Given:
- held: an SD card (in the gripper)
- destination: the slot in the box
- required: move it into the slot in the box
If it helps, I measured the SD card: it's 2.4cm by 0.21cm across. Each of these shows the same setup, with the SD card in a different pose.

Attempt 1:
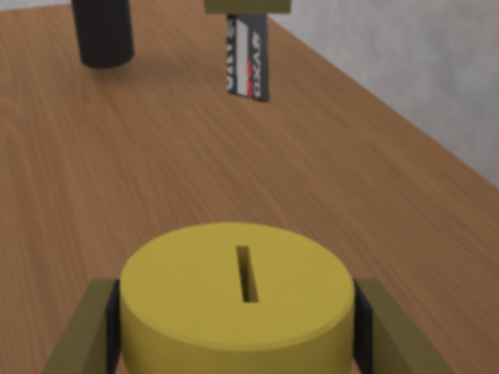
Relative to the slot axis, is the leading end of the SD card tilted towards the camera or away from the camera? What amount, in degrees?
17 deg towards

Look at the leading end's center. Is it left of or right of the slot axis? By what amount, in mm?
0.6 mm right

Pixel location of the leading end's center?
[250, 98]

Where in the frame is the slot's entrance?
[246, 271]

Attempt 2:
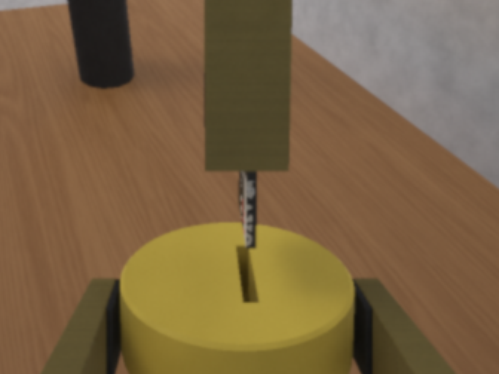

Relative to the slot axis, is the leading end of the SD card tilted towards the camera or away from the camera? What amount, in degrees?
0 deg

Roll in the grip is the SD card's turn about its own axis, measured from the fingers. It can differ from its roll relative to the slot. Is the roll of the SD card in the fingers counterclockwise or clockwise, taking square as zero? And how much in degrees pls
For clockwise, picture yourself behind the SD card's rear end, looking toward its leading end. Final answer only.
0 deg

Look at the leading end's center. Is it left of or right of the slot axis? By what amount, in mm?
0.0 mm

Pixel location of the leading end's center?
[246, 224]

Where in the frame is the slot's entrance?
[246, 271]

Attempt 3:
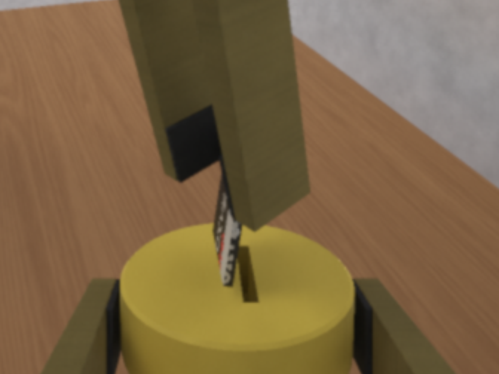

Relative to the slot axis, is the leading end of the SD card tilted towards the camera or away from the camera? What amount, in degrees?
1 deg away

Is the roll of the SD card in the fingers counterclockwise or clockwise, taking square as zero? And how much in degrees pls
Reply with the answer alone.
32 deg clockwise

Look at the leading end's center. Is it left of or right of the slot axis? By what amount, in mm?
5.8 mm left

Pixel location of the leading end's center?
[221, 257]

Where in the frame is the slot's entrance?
[246, 271]

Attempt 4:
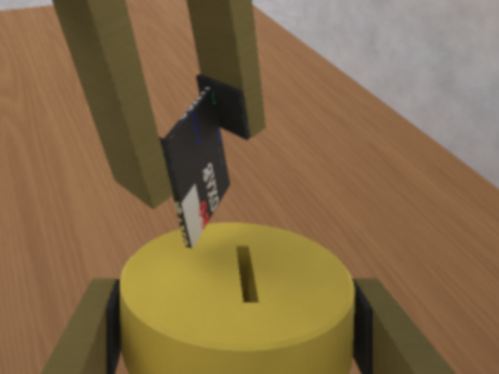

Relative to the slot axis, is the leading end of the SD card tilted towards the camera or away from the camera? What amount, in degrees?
20 deg away

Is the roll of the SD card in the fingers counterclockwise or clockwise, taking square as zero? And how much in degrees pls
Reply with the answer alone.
22 deg counterclockwise

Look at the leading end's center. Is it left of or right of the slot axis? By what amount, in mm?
9.2 mm left

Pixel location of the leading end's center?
[209, 214]

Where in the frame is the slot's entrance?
[246, 271]

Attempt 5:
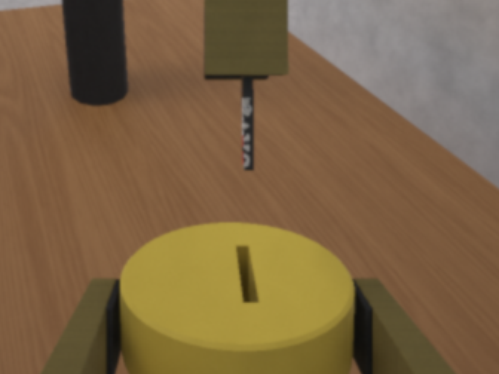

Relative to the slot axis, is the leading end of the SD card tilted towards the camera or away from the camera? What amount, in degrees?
11 deg towards

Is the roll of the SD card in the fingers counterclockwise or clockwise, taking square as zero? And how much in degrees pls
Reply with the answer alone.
3 deg clockwise

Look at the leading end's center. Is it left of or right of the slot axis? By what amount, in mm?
0.1 mm right

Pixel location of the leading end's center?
[247, 163]

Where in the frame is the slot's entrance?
[246, 271]

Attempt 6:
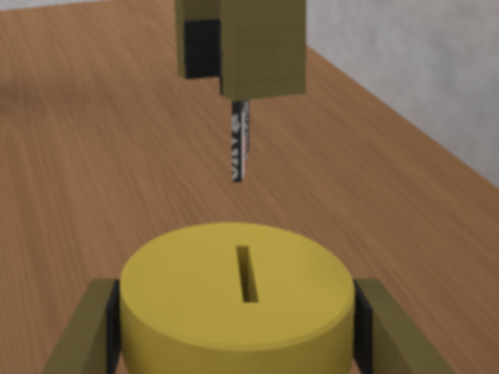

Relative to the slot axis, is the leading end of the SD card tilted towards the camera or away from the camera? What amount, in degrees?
0 deg

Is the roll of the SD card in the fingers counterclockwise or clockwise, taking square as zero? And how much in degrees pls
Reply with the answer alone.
29 deg clockwise

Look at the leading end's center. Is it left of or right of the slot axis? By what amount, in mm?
1.3 mm left

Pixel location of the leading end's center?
[241, 164]

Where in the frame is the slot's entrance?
[246, 271]

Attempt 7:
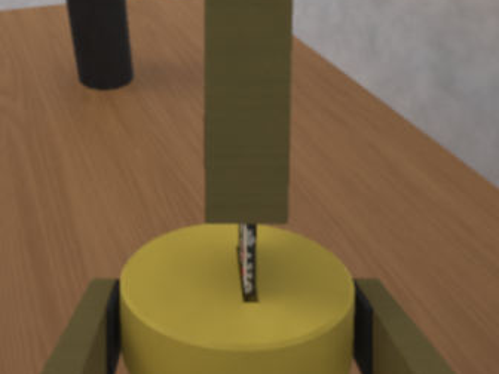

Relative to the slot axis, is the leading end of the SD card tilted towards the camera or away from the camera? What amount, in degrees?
0 deg

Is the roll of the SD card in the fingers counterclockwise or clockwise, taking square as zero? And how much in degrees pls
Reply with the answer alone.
0 deg

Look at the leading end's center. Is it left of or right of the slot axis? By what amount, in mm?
0.0 mm

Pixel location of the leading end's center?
[246, 267]

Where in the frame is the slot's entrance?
[246, 271]

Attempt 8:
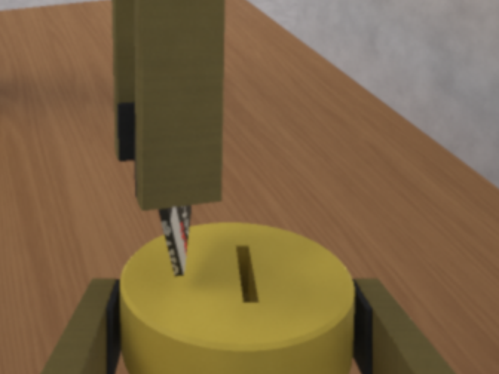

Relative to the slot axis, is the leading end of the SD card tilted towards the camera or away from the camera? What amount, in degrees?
13 deg away

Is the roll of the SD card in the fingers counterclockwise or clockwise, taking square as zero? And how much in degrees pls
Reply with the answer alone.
22 deg clockwise

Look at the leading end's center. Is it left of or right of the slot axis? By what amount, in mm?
14.8 mm left

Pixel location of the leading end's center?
[184, 240]

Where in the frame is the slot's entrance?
[246, 271]
